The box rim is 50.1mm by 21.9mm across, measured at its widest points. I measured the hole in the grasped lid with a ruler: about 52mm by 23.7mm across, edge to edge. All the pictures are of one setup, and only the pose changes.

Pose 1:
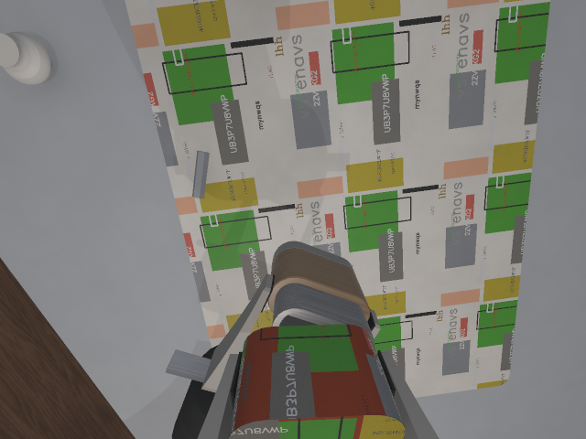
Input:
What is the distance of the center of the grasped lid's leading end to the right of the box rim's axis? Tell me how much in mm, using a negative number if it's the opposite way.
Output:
-7.9
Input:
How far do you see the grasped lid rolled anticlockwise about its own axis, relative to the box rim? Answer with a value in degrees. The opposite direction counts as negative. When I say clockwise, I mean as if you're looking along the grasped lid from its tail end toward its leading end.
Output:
23
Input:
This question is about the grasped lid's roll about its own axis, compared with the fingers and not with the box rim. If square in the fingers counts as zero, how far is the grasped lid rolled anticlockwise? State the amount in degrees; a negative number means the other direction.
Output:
0
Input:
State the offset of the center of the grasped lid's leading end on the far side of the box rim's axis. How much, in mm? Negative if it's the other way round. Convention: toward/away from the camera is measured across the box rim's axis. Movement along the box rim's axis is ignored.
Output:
-3.3
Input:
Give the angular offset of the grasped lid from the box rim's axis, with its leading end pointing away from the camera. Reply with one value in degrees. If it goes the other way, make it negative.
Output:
-5
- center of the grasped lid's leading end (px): (307, 347)
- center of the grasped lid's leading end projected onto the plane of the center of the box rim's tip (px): (306, 333)
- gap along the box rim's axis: 7.7 mm

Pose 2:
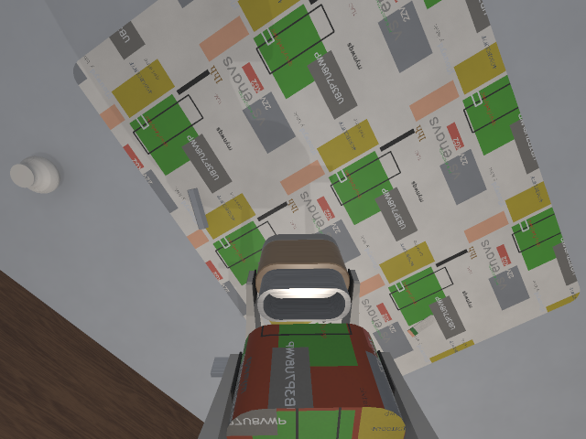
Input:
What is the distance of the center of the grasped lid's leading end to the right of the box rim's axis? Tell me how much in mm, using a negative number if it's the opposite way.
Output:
0.6
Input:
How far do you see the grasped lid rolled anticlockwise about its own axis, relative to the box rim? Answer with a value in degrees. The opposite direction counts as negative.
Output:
0
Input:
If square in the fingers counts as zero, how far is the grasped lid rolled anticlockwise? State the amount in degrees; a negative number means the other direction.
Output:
0
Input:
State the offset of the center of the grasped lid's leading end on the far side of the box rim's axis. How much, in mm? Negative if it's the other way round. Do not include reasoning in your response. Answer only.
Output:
0.3
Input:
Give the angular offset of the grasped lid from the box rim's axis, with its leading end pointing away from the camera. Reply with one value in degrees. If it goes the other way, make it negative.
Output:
0
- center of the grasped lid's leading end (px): (308, 347)
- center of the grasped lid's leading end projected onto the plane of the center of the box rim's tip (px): (305, 305)
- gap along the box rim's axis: 26.5 mm

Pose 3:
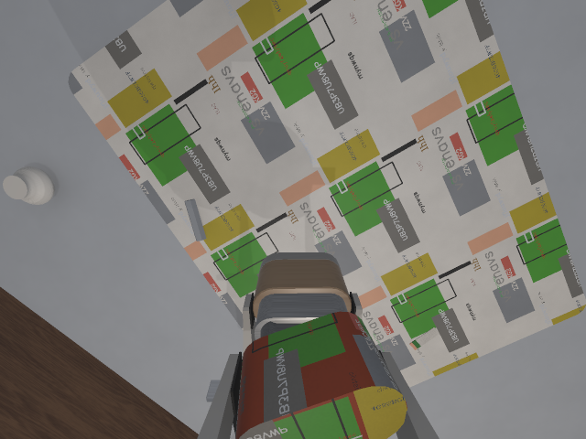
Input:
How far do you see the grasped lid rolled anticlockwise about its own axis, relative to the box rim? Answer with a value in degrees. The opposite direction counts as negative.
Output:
17
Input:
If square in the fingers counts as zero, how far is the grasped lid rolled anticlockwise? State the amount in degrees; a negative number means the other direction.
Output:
17
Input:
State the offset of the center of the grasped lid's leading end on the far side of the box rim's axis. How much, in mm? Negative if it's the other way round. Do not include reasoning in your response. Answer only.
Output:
-8.4
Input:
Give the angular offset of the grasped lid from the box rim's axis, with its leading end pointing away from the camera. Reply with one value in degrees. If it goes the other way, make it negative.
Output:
1
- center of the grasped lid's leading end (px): (305, 347)
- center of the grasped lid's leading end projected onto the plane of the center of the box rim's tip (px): (303, 321)
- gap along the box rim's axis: 15.5 mm

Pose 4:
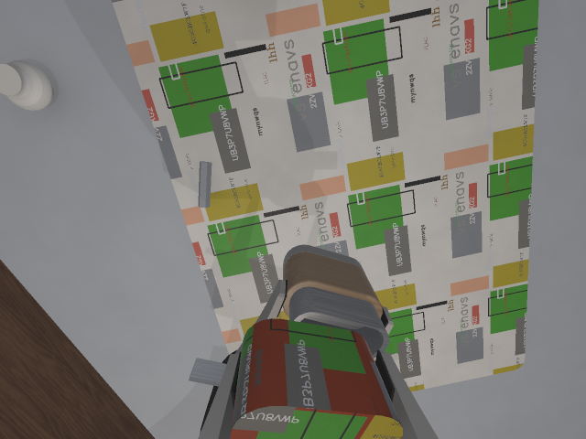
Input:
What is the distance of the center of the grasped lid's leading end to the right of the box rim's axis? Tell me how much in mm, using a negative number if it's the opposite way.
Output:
-16.1
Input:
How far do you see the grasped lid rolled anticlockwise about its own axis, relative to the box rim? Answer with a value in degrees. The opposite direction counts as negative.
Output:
2
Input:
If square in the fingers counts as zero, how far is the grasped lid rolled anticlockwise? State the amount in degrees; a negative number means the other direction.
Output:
-17
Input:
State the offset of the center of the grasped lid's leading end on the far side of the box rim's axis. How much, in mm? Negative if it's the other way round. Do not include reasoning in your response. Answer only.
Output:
-8.4
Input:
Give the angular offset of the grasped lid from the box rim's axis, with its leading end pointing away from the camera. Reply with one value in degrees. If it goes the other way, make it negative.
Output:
-2
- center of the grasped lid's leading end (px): (306, 347)
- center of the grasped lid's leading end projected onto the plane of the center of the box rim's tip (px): (304, 328)
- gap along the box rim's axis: 10.4 mm

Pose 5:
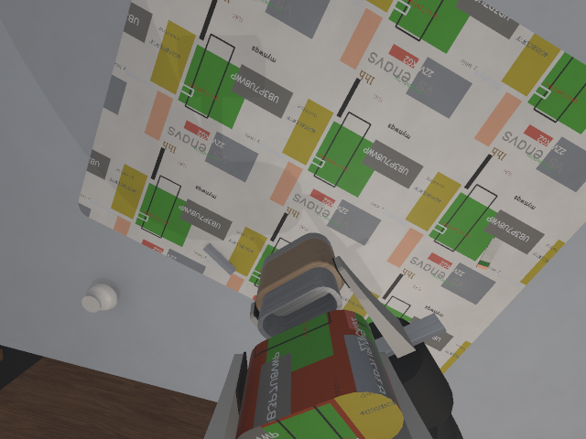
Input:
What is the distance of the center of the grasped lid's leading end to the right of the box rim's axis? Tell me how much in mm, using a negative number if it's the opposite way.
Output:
4.0
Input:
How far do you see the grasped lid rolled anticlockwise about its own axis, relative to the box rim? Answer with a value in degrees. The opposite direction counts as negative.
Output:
-2
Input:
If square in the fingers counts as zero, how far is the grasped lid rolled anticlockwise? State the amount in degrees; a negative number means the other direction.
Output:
30
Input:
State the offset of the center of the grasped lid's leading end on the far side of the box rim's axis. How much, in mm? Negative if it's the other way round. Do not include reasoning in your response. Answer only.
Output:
-6.4
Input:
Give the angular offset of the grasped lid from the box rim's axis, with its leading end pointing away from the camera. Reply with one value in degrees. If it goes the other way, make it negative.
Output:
0
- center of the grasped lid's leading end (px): (309, 347)
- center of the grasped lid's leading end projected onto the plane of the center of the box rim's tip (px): (305, 305)
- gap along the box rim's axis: 26.5 mm

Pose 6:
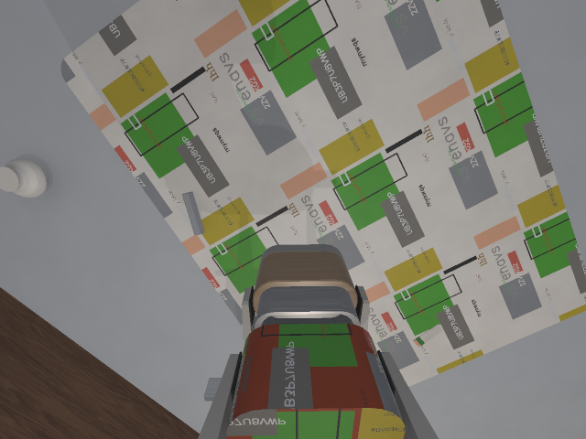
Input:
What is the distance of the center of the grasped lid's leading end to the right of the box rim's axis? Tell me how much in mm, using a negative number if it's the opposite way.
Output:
0.0
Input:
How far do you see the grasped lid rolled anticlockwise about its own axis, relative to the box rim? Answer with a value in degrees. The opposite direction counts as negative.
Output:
0
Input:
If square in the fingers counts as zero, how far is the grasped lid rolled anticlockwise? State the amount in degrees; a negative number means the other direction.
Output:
0
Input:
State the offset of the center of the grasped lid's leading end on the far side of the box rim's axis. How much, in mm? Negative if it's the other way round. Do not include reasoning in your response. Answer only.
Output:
0.0
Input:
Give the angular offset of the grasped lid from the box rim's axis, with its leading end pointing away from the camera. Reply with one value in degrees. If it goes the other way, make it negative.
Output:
0
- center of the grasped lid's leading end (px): (308, 347)
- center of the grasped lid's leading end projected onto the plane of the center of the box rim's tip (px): (307, 330)
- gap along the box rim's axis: 9.8 mm
